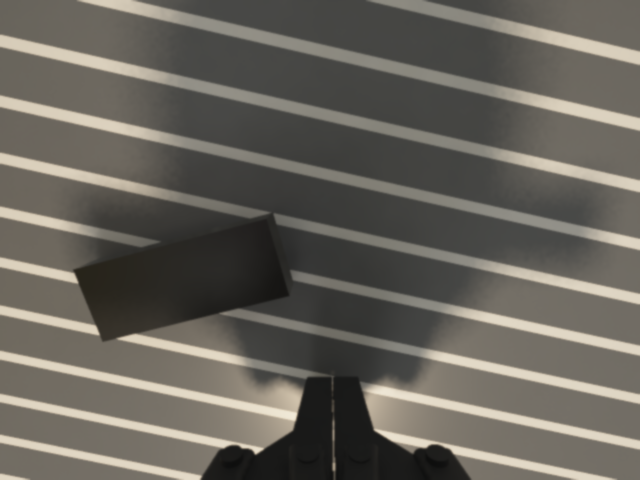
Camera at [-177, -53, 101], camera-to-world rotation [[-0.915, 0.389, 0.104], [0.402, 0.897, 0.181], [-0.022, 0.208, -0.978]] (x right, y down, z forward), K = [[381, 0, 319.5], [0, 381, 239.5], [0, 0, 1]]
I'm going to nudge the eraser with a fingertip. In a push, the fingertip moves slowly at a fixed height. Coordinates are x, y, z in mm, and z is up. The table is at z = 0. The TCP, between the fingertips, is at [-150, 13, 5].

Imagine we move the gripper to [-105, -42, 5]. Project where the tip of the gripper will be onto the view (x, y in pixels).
[102, 303]

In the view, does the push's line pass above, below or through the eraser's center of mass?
Below it

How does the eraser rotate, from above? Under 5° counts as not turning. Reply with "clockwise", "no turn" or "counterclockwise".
clockwise
